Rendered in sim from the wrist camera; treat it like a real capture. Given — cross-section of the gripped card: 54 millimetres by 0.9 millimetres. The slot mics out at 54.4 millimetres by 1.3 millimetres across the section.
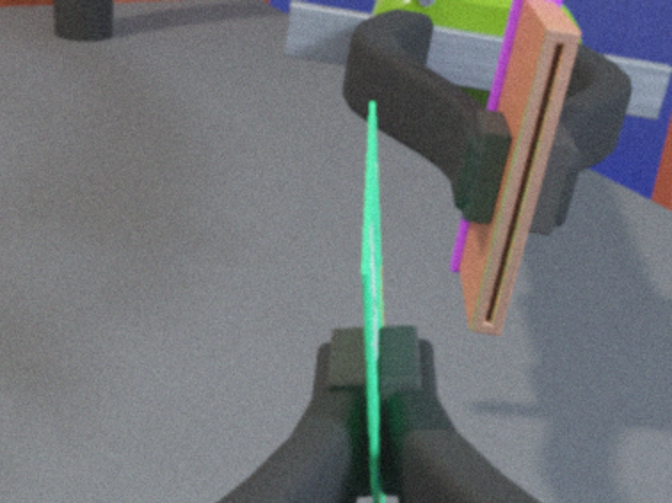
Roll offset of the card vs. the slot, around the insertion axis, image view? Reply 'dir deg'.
ccw 13
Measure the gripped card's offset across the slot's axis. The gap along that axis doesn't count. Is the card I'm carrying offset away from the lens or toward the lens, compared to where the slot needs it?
It's offset away from the lens.
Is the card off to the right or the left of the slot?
It's off to the left.
